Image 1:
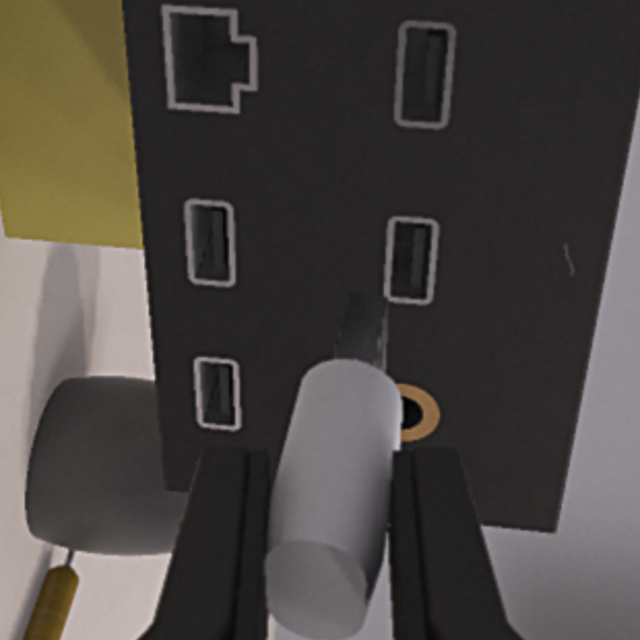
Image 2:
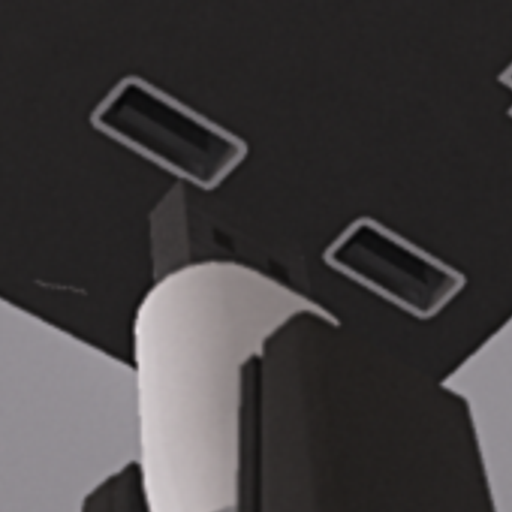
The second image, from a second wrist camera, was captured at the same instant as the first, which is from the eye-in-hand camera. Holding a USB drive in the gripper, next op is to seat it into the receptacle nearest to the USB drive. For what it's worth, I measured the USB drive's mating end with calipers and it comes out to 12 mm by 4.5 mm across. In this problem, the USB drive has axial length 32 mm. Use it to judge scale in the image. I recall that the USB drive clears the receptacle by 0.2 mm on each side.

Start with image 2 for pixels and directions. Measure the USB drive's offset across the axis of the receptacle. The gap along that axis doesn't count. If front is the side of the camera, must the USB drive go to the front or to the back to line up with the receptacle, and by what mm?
To the back, 2.2 mm.

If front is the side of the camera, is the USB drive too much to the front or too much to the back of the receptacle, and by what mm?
Too much to the front, 2.2 mm.

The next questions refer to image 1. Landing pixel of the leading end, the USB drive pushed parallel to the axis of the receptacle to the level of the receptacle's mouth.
(377, 247)

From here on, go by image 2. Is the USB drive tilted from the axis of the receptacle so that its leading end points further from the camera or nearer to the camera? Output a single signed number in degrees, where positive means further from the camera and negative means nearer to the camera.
2.8

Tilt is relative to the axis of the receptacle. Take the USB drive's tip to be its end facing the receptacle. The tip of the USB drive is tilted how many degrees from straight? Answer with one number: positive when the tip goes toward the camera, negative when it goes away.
-2.8°

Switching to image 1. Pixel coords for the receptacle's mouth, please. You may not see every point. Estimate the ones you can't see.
(410, 261)

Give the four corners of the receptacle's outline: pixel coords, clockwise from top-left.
(394, 220), (433, 223), (426, 300), (389, 296)

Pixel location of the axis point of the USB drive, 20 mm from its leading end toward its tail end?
(338, 477)

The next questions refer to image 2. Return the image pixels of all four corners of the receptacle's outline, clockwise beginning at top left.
(130, 81), (241, 148), (207, 184), (97, 119)

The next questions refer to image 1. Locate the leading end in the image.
(367, 333)

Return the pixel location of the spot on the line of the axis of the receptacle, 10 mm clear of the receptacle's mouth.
(407, 314)

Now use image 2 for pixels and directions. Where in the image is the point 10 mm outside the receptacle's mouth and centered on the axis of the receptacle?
(172, 208)

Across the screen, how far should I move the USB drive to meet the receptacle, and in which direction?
4.2 mm to the left

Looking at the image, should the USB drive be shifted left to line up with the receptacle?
Yes

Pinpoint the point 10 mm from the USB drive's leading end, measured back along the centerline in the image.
(239, 315)

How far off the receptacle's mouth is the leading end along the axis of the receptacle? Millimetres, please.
15.6 mm

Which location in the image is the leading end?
(225, 228)

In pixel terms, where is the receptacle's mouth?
(169, 134)

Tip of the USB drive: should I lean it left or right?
Right.

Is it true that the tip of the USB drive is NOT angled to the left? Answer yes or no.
no

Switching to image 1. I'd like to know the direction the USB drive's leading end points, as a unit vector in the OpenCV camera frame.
[0.17, -0.45, 0.87]

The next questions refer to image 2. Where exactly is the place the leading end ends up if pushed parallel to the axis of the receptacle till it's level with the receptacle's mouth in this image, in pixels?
(215, 109)
